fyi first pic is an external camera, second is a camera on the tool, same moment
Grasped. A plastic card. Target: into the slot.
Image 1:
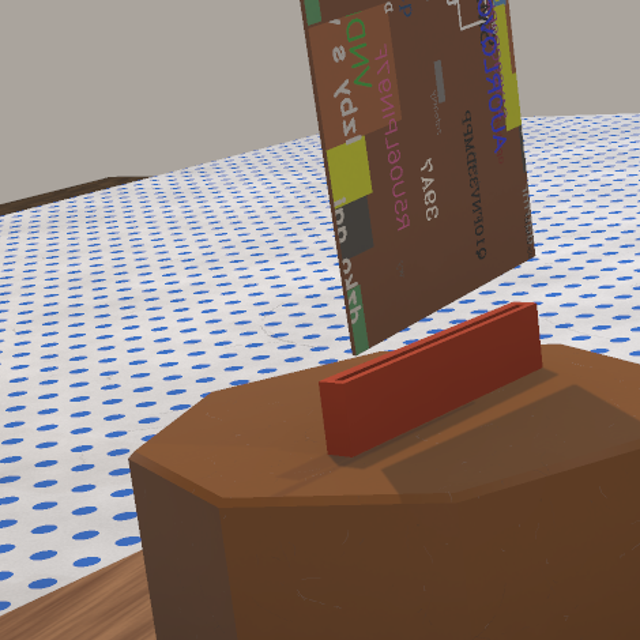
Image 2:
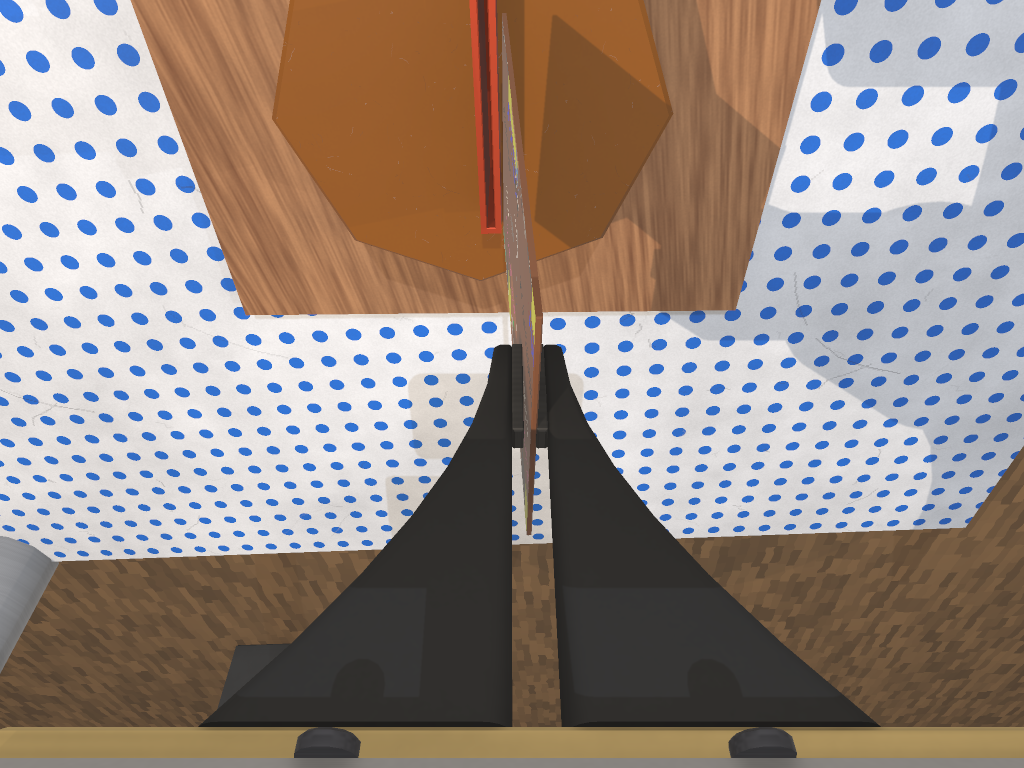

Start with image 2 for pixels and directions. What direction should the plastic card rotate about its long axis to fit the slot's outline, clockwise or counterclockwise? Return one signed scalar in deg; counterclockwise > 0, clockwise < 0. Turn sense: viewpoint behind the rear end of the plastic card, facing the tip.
0.7
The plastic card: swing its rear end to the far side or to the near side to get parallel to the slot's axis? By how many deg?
5.6° to the near side
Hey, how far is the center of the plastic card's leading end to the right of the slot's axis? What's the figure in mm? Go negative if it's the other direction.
4
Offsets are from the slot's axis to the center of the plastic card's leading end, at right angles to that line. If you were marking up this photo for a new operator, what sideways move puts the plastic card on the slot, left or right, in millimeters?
Left, 4 mm
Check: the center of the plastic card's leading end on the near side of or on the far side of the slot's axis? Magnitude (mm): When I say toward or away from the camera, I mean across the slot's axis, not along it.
0 mm
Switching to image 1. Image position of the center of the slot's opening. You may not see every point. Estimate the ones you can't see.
[434, 339]
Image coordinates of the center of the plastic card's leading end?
[449, 303]
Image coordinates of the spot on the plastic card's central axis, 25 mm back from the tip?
[432, 165]
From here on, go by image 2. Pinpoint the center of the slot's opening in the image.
[487, 125]
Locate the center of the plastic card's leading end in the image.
[504, 138]
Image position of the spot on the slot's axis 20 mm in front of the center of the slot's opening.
[484, 165]
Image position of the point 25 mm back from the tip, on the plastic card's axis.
[510, 203]
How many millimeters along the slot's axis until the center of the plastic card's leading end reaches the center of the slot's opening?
7 mm
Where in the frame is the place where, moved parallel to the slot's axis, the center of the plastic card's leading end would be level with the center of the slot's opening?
[505, 125]
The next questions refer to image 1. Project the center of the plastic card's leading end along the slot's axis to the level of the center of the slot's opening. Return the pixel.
[453, 340]
